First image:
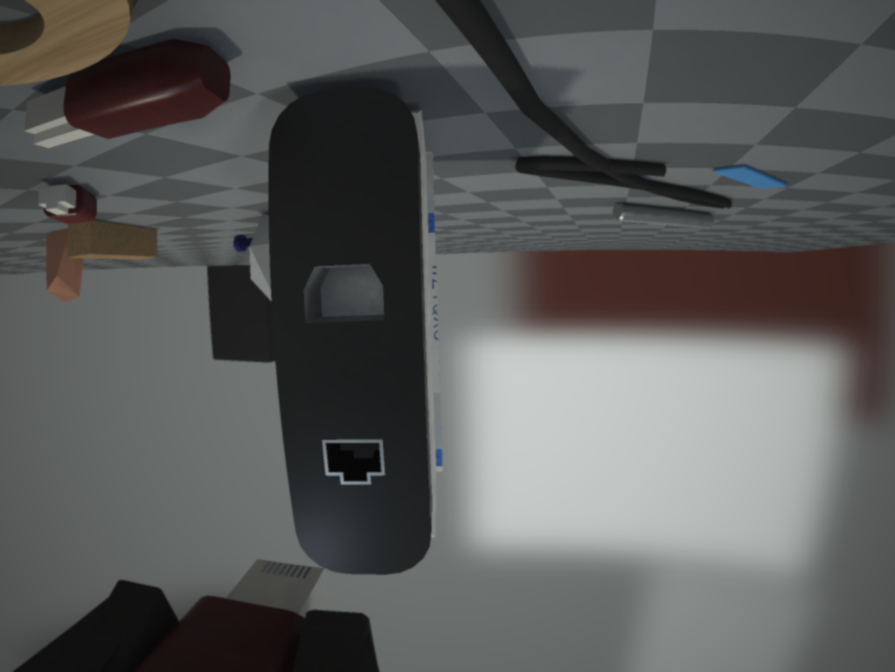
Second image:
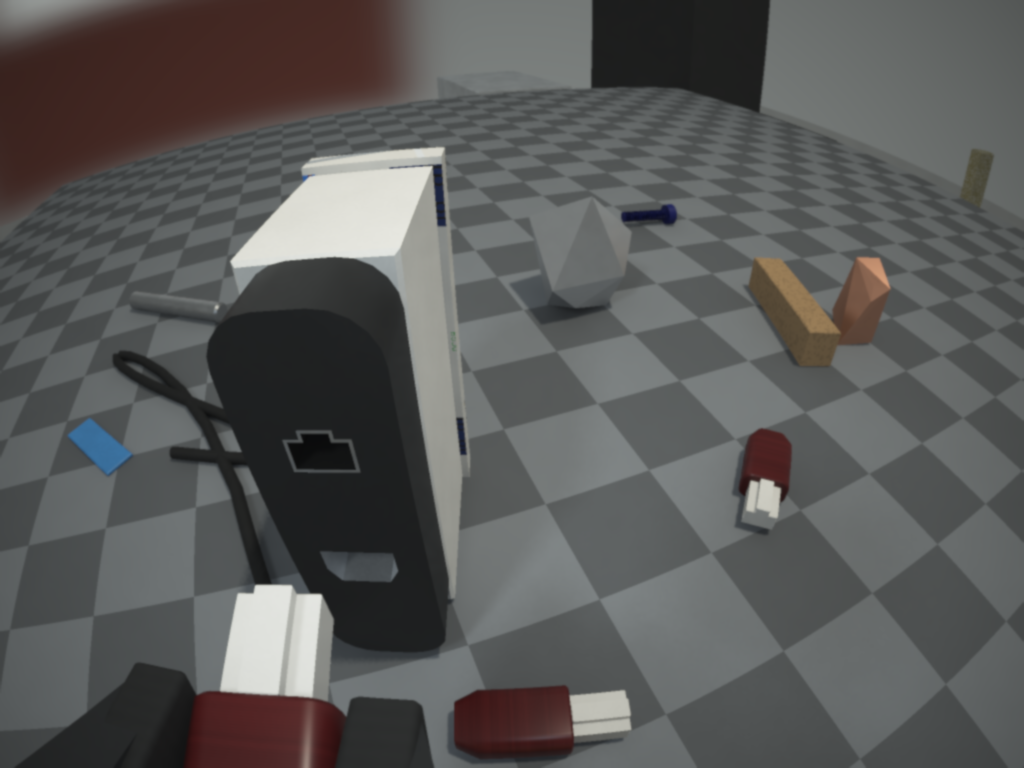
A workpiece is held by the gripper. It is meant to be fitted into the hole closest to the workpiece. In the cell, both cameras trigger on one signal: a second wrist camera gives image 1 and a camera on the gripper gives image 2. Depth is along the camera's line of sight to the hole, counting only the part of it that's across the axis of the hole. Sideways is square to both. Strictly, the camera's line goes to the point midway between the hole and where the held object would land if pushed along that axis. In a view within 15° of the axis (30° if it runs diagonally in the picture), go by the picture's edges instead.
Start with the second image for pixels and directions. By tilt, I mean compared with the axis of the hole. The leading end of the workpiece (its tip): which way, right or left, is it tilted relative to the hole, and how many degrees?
Left, 5.1°

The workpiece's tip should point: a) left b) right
b

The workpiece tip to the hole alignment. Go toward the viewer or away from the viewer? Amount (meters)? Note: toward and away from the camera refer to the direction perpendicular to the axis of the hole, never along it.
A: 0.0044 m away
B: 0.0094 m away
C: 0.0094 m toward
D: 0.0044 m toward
B

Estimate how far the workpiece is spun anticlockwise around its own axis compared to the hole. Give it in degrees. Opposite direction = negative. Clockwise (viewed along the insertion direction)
-1.8
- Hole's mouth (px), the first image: (353, 457)
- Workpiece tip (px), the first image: (293, 579)
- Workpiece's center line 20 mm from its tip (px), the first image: (244, 656)
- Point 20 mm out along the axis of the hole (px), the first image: (336, 495)
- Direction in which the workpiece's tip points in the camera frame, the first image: [0.07, -0.10, 0.99]
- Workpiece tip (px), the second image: (286, 605)
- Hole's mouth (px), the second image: (321, 456)
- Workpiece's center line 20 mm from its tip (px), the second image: (269, 749)
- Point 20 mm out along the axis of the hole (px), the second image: (295, 542)
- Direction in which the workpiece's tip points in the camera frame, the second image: [-0.10, -0.62, 0.78]
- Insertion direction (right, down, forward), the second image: [-0.02, -0.61, 0.79]
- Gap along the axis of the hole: 0.0365 m
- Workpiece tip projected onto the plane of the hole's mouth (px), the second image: (338, 423)
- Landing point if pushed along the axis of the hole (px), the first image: (334, 490)

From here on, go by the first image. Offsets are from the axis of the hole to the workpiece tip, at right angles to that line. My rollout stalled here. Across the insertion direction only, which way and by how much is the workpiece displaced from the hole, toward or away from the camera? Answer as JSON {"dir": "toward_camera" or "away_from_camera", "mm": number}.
{"dir": "away_from_camera", "mm": 9.4}
